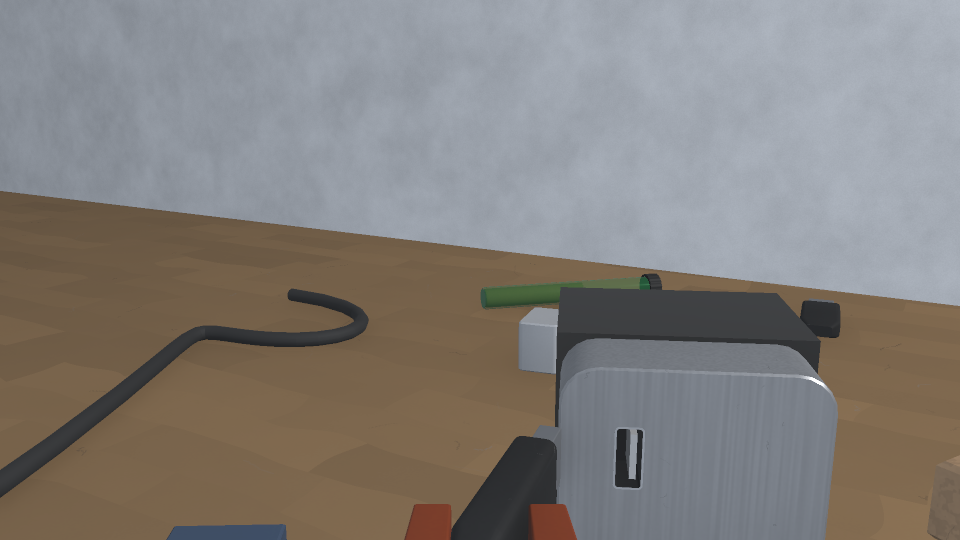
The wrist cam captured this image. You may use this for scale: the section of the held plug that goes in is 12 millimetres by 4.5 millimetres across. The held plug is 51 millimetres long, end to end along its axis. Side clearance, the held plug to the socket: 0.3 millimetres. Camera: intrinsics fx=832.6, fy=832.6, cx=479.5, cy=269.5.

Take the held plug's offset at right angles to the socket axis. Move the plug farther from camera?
Yes
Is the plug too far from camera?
No
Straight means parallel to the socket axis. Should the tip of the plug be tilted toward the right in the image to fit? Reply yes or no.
no
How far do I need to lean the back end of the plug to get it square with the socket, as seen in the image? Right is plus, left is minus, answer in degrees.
12°
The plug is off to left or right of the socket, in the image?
Left
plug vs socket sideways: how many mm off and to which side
16 mm, left
